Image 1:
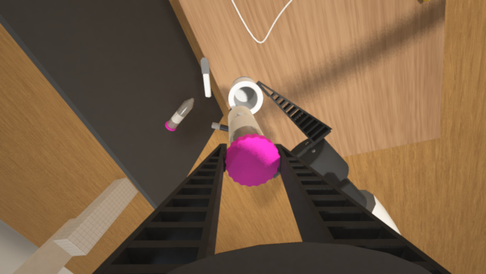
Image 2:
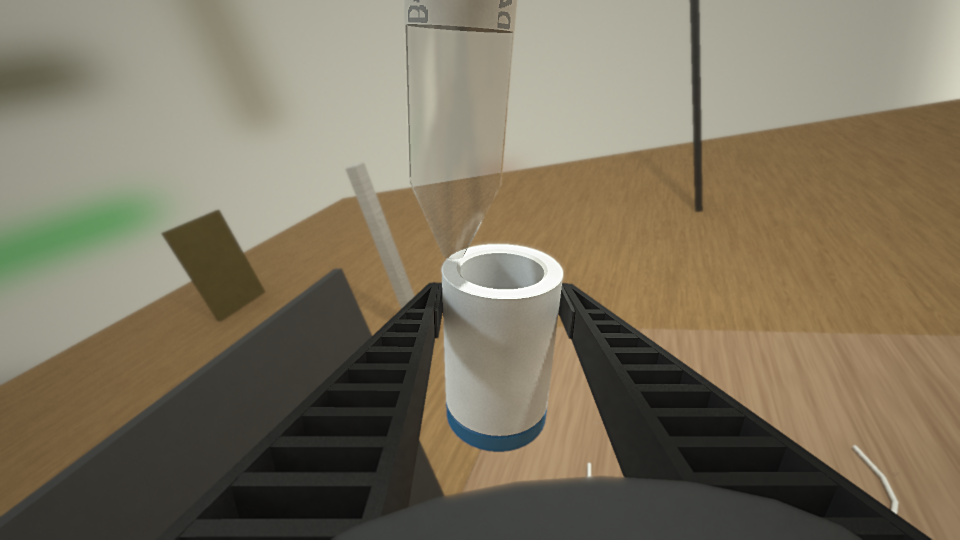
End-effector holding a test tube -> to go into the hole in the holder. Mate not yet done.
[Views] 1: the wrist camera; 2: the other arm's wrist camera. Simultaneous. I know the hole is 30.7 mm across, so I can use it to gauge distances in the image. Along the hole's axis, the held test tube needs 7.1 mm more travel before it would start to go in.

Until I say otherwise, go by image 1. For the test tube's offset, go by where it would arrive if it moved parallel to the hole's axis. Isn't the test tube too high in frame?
No
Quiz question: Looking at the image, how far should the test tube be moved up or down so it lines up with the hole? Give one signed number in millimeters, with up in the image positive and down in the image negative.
+16 mm
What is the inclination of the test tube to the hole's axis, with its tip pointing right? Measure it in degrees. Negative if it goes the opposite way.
-3.5
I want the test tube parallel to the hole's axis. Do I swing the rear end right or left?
left
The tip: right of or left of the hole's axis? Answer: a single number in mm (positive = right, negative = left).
-9
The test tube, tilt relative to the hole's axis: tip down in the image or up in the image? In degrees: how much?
0.1° down
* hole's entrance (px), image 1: x=245, y=99
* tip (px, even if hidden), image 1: x=239, y=112
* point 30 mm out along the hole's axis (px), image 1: x=246, y=103
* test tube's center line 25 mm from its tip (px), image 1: x=240, y=117
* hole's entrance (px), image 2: x=502, y=267
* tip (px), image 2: x=453, y=254
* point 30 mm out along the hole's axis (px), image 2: x=505, y=185
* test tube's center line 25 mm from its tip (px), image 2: x=455, y=183
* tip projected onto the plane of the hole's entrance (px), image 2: x=453, y=273
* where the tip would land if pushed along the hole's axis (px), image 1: x=238, y=111
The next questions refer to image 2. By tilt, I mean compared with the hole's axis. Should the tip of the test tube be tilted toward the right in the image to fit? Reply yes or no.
yes
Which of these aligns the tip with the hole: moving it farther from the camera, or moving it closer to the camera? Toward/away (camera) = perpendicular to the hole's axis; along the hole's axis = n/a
farther
